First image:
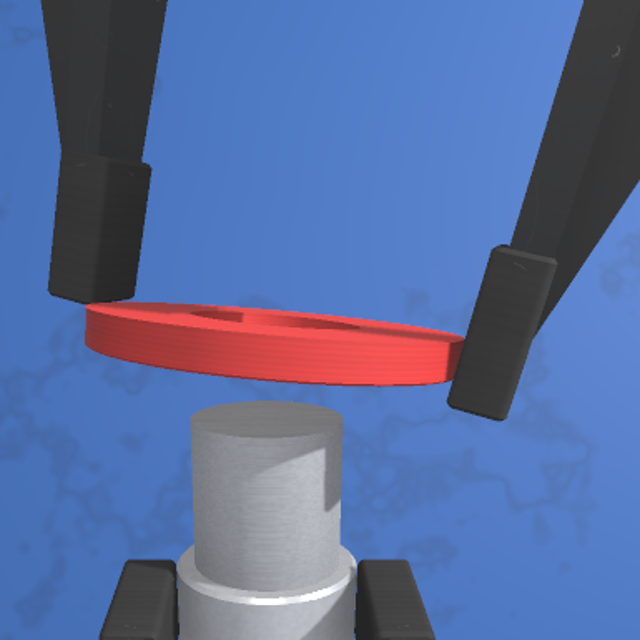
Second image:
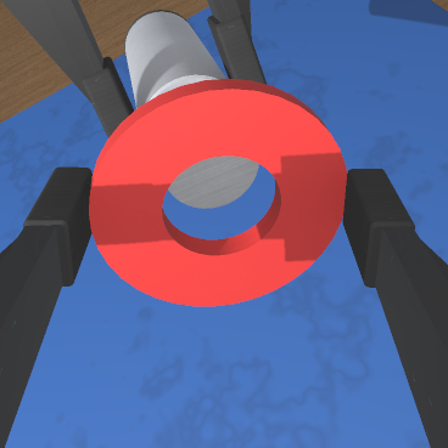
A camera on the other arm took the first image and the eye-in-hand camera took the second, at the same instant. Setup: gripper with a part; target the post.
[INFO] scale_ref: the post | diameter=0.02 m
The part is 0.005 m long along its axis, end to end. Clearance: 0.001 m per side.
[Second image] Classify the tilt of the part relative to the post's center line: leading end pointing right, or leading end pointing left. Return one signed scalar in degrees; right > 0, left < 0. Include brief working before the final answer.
Leading end at (218,193)
10 mm back along its center line: (227,225)
If it were straight, that would be at (230,221)
The difference has a component of 4.8 px left
At about 5.76 px/mm, that's 4.8 / 5.76 = 0.8 mm
Its tail end leans asin(0.8 / 10) = 5° that way, so its leading end points right
Final answer: 5

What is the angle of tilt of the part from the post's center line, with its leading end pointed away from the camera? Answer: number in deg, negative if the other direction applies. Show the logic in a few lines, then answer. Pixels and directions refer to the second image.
If it were straight, the part would be seen about 32° from end-on
It's seen about 36° from end-on
Its tail end leans 36 - 32 = 4° away from the camera, so its leading end points towards the camera
Final answer: -4

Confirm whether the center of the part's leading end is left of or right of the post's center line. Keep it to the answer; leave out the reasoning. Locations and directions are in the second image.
left

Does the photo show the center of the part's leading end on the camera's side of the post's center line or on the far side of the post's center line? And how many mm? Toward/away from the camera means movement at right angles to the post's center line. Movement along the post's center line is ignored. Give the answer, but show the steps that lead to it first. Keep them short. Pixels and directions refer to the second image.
The second image: leading end at (218,193), post at (211,165)
The first image: leading end at (272,356), post at (266,417)
Let g be the gap along the axis, d the offset away from the second image's camera, and s the offset to the right in the second image
s ≈ -0.7 mm
In the second image it looks 5.4 mm out along the axis: 0.49 g + 0.87 d + 0.01 s = 5.4
In the first image it looks 8.0 mm out along the axis: 0.97 g + 0.24 d = 8.0
Solving: g = 7.8 mm, d = 1.8 mm
Final answer: 1.8 mm to the far side
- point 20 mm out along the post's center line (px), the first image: (266,259)
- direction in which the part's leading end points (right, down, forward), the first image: [-0.08, 0.96, 0.25]
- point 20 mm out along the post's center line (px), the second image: (233,218)
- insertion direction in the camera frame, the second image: [-0.21, -0.34, 0.92]
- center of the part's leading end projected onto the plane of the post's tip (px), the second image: (211,174)
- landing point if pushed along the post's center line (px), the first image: (272,414)
